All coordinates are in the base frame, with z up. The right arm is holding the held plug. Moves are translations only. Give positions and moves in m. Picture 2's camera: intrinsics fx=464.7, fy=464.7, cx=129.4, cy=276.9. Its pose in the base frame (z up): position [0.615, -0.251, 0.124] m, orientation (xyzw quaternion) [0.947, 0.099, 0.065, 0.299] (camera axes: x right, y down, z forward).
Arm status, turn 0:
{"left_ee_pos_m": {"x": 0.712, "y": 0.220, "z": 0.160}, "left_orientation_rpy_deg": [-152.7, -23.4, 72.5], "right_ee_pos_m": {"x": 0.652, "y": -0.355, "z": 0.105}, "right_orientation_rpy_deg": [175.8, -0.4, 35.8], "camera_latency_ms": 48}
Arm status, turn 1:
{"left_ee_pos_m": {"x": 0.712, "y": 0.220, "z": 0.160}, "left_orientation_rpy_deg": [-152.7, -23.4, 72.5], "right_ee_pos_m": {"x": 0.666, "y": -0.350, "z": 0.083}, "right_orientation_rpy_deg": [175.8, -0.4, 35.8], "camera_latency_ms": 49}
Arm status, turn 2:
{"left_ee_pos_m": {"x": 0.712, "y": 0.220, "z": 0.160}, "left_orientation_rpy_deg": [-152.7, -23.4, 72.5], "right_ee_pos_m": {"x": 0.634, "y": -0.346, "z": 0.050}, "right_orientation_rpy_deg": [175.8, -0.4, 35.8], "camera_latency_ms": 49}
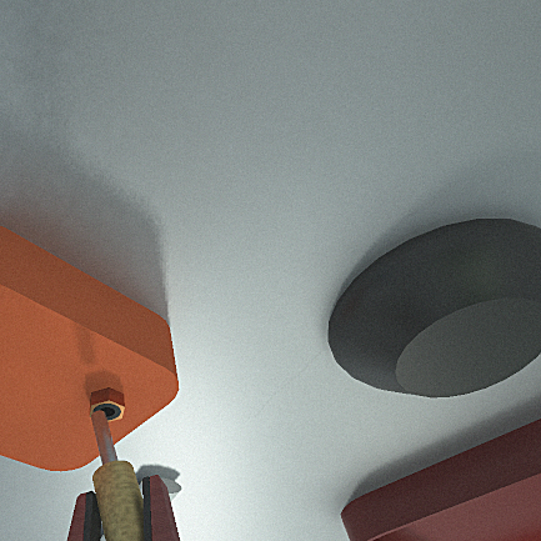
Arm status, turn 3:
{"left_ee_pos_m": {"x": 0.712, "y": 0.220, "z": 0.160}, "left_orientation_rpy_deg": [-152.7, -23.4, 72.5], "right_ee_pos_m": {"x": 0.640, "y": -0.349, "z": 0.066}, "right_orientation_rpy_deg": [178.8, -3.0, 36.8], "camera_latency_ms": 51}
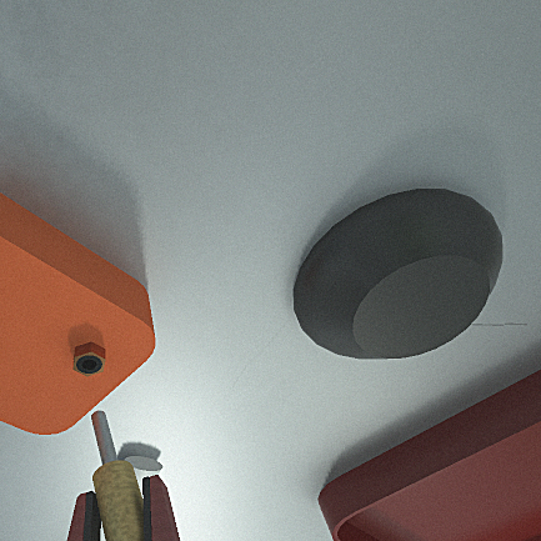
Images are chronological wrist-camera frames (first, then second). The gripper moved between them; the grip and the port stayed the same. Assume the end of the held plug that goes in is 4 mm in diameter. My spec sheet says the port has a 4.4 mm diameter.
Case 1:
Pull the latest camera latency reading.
51 ms

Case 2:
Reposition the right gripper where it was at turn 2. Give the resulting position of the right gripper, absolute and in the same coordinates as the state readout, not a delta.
{"x": 0.634, "y": -0.346, "z": 0.050}

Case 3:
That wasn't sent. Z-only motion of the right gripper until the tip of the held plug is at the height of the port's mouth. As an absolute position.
{"x": 0.640, "y": -0.349, "z": 0.048}
